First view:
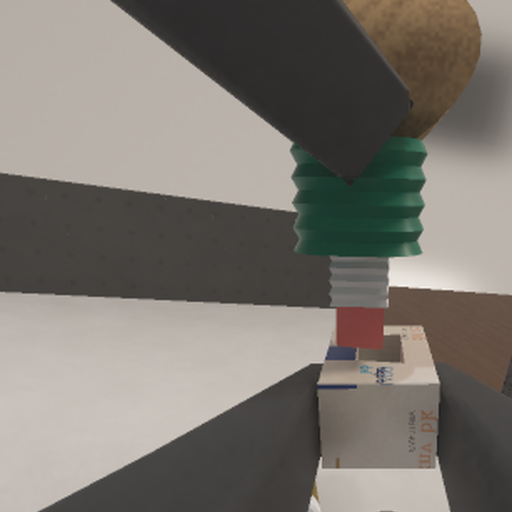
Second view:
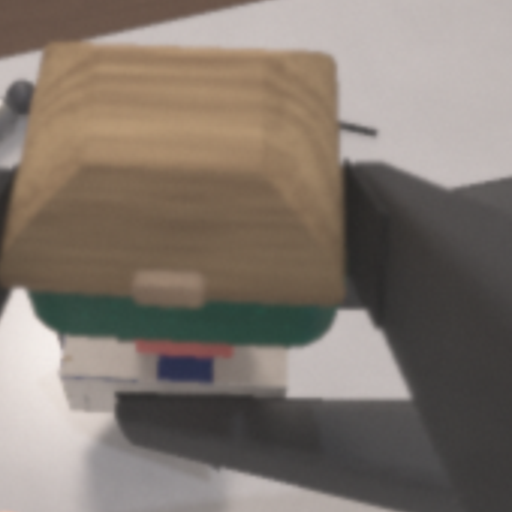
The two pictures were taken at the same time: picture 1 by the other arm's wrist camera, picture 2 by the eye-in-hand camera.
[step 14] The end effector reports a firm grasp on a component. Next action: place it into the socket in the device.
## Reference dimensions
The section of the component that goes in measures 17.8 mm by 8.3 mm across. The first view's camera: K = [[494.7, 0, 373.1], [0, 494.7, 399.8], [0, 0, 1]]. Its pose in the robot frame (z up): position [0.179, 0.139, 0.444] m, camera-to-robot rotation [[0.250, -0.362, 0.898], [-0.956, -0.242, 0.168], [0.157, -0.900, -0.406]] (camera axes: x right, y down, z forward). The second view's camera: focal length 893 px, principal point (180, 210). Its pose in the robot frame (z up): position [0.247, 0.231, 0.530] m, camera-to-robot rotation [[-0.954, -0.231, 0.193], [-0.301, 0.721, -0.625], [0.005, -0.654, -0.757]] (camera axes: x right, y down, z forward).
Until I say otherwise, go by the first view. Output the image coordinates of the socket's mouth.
(379, 347)
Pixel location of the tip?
(361, 336)
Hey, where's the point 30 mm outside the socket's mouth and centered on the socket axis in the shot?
(379, 182)
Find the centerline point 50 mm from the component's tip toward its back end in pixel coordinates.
(363, 12)
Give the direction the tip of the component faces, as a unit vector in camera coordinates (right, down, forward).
[-0.02, 0.92, 0.39]
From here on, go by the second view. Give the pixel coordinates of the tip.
(186, 331)
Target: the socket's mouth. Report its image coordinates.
(167, 318)
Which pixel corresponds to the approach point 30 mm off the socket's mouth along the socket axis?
(162, 219)
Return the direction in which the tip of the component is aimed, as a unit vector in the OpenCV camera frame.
[0.02, 0.54, 0.84]
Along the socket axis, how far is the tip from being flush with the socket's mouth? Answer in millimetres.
3.3 mm
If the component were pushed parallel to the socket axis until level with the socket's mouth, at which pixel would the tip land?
(186, 340)
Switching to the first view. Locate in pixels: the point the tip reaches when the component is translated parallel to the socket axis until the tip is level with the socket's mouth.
(361, 352)
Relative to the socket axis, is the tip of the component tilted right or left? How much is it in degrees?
Left, 1°
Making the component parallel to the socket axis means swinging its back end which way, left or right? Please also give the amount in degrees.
Left, 1°
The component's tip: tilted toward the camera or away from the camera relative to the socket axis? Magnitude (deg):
Toward, 1°
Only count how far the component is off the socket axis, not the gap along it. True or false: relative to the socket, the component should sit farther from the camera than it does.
True
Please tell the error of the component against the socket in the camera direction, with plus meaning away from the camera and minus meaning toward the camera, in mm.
-3.1 mm
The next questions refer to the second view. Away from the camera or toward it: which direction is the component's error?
Toward the camera.
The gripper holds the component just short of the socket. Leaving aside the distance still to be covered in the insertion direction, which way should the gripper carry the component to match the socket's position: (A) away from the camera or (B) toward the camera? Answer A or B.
A
